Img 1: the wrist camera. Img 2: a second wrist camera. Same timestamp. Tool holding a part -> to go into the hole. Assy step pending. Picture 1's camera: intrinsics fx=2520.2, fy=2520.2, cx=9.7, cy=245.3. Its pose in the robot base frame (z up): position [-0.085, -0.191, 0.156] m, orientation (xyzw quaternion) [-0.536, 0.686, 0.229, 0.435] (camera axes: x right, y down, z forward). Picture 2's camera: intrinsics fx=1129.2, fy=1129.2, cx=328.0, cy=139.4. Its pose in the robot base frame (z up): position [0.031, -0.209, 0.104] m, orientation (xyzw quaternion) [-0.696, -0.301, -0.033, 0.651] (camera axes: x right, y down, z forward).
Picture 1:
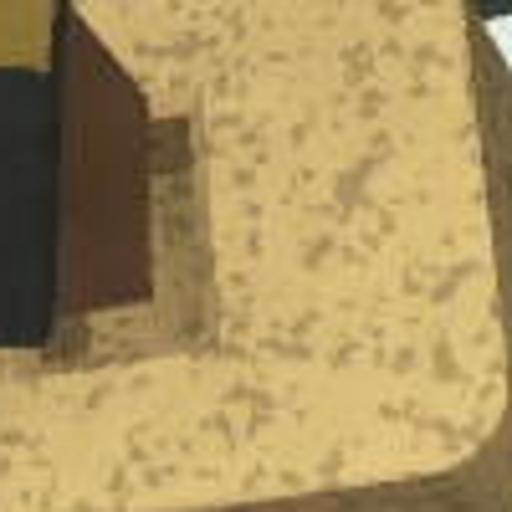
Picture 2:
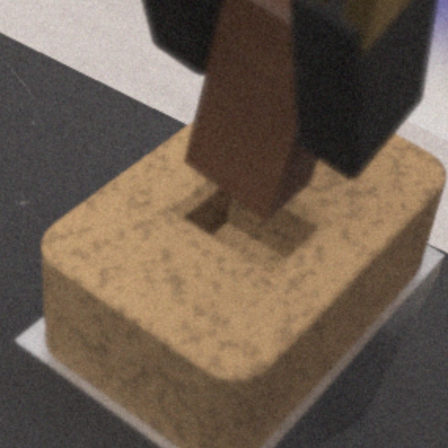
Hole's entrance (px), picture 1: (107, 231)
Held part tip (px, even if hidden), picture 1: (80, 218)
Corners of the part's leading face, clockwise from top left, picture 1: (20, 145), (139, 118), (143, 295), (20, 319)
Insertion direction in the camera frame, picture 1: [0.38, 0.31, 0.87]
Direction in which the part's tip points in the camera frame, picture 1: [0.42, 0.40, 0.81]
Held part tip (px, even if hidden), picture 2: (245, 178)
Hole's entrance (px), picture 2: (252, 215)
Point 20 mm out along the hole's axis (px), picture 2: (268, 106)
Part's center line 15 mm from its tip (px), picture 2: (270, 97)
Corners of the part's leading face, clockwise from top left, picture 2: (192, 167), (229, 139), (298, 188), (263, 218)
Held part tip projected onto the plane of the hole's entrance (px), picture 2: (241, 212)
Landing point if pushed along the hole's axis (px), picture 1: (117, 251)
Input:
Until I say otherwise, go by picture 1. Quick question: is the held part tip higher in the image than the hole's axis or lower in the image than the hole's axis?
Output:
Lower
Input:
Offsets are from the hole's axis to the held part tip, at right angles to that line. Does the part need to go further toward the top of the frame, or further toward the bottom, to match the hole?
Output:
Further toward the top
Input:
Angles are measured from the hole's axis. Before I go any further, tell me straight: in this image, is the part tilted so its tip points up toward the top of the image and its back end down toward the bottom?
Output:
No
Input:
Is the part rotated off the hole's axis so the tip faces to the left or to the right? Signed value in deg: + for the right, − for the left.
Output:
3
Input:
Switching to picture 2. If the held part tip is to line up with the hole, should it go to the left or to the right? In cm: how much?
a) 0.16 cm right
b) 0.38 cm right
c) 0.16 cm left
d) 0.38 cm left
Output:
a
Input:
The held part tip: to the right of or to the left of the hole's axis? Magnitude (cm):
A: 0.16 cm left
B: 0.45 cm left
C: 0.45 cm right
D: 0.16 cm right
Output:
A
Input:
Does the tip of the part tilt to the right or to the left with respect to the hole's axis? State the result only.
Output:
Left
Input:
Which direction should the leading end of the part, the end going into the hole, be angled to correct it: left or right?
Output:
right
